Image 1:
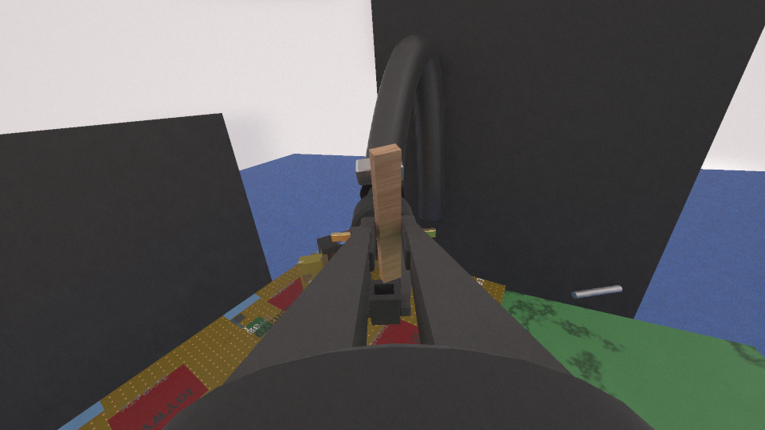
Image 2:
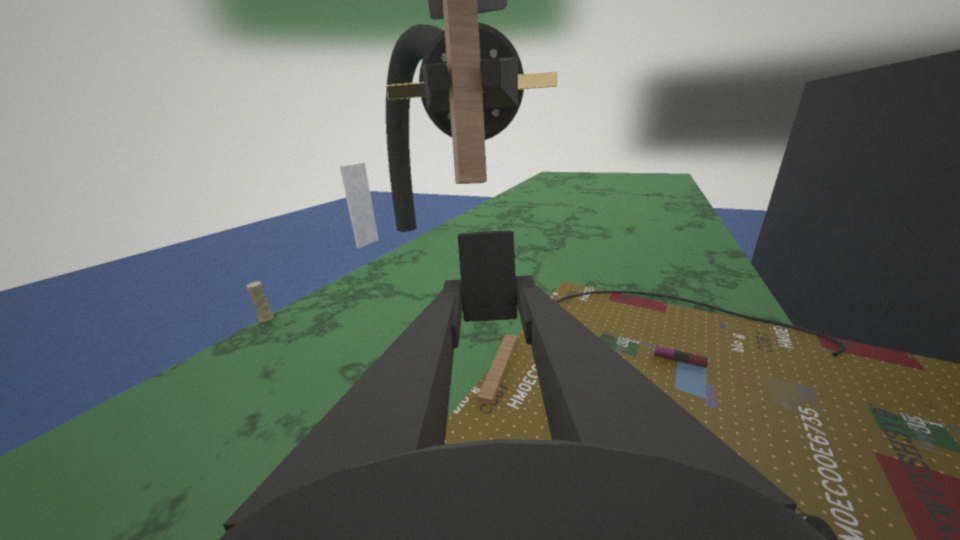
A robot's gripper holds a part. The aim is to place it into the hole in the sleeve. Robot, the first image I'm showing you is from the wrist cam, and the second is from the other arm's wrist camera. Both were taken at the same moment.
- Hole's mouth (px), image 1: [383, 289]
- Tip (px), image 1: [390, 276]
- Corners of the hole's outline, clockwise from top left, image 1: [374, 284], [393, 283], [394, 293], [374, 294]
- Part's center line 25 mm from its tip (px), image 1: [389, 251]
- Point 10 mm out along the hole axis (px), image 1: [383, 281]
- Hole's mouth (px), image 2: [485, 232]
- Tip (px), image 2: [471, 182]
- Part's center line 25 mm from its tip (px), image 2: [467, 124]
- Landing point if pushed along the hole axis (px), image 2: [474, 232]
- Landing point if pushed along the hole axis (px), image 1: [391, 294]
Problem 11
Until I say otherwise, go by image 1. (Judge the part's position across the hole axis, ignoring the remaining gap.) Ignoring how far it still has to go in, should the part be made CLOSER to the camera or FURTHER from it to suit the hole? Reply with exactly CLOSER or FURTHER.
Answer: FURTHER
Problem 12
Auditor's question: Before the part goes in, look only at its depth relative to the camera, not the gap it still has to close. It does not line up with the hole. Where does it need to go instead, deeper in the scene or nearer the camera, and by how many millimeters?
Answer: Deeper in the scene, 5.0 mm
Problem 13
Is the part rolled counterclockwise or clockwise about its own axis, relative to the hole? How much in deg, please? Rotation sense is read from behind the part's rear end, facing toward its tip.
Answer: 21° counterclockwise
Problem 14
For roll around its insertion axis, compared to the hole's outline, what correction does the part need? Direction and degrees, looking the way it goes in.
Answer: Clockwise 21°
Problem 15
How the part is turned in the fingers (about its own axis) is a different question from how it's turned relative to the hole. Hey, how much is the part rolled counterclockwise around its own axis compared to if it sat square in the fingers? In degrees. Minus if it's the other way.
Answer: +21
